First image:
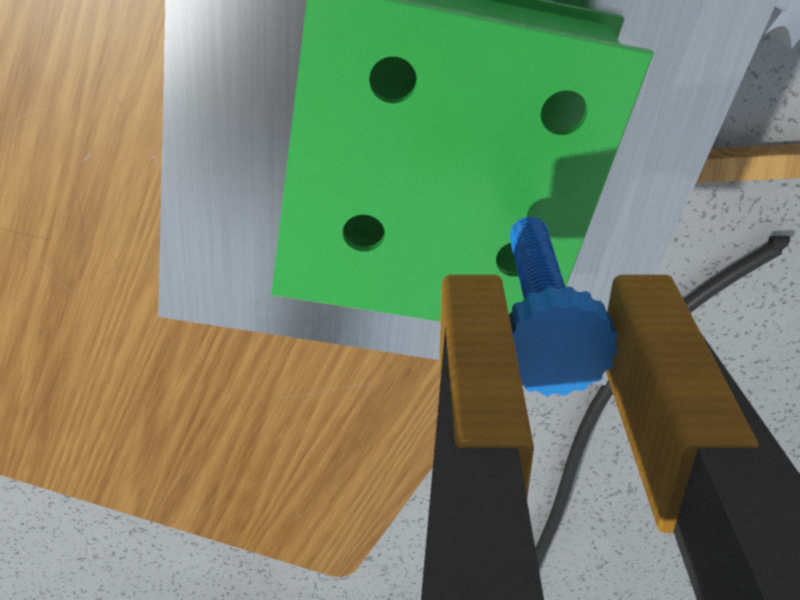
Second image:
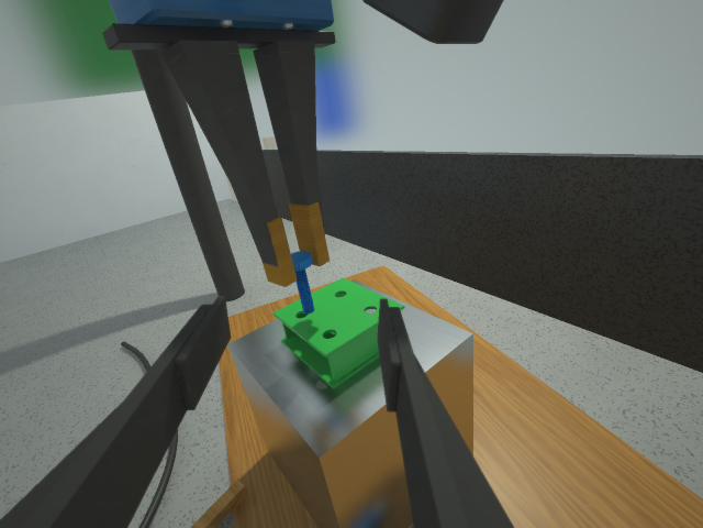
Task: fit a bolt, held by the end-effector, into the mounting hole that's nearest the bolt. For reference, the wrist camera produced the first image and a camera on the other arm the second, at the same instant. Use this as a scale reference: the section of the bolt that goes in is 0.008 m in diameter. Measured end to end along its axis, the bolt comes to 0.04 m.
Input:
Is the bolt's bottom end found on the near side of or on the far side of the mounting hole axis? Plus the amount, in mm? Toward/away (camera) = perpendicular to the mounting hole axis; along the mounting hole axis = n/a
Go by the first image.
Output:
9.9 mm to the near side
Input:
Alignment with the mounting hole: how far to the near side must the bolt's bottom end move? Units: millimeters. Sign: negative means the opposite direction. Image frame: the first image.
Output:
-9.9
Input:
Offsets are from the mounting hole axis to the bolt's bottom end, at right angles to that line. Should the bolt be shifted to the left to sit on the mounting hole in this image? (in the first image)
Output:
Yes
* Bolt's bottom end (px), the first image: [528, 232]
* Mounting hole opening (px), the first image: [516, 259]
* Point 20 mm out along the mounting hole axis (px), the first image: [528, 311]
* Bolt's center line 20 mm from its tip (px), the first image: [542, 285]
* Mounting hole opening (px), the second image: [301, 314]
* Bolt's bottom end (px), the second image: [309, 310]
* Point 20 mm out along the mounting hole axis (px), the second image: [295, 289]
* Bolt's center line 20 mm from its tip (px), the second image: [302, 285]
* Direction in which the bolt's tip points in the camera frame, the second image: [0.15, 0.89, 0.42]
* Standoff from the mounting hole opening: 6.7 mm
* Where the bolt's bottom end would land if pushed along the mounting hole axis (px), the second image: [311, 319]
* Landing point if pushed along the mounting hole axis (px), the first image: [524, 217]
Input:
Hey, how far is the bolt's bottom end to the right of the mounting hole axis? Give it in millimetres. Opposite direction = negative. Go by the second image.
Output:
5.4
